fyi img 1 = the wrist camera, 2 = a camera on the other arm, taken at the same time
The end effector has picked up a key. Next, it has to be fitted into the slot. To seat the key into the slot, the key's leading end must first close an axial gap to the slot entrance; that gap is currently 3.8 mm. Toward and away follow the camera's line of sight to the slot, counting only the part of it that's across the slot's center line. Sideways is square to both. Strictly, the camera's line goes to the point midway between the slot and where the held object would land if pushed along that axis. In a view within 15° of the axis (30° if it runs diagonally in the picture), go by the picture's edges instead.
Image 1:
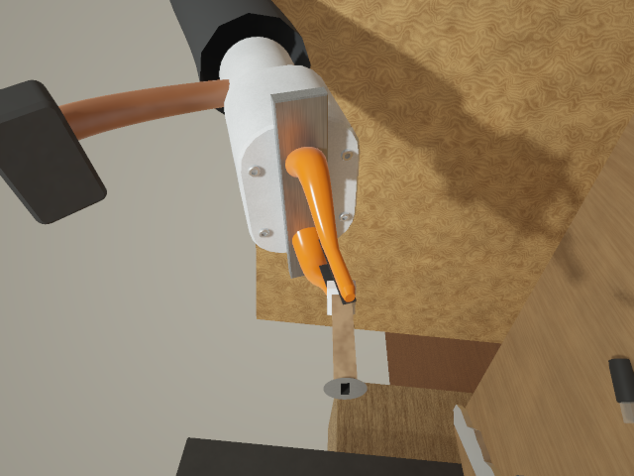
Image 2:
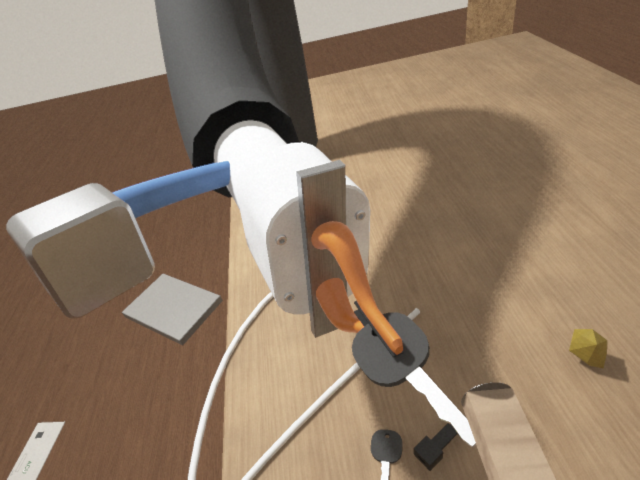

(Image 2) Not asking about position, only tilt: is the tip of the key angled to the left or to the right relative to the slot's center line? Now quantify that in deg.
24° right
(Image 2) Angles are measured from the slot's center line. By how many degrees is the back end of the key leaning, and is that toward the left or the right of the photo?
24°, toward the left.
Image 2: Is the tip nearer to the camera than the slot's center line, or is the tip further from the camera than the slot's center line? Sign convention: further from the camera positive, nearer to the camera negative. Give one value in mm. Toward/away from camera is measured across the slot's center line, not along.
30.3
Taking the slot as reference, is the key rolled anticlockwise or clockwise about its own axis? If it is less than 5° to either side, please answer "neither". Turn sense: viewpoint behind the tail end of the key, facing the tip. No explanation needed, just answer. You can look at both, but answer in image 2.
clockwise
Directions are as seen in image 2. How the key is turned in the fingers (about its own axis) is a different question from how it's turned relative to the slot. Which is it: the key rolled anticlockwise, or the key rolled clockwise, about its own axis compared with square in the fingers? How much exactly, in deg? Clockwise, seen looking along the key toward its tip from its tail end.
19° clockwise
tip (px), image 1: (458, 407)
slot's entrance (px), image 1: (345, 388)
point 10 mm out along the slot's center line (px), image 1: (346, 425)
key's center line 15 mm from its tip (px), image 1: (478, 450)
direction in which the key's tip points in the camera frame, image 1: [0.00, -0.30, 0.96]
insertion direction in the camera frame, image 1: [0.01, -0.68, 0.74]
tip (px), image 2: (474, 444)
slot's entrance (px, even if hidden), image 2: (486, 397)
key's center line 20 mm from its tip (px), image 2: (428, 392)
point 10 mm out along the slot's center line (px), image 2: (472, 362)
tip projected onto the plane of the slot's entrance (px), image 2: (479, 458)
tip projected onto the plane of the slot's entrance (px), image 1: (454, 394)
